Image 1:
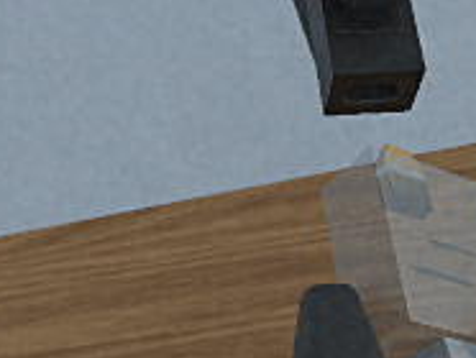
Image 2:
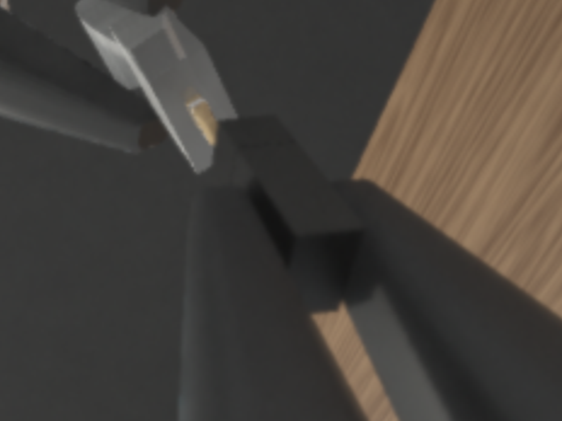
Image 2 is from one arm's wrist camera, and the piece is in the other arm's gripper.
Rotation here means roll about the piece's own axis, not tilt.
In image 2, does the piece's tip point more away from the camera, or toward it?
toward
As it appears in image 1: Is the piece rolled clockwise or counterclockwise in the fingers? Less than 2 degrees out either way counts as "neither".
clockwise
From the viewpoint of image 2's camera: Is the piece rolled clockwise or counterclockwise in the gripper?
counterclockwise
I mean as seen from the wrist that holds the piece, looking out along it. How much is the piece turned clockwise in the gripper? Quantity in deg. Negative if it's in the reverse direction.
29.3
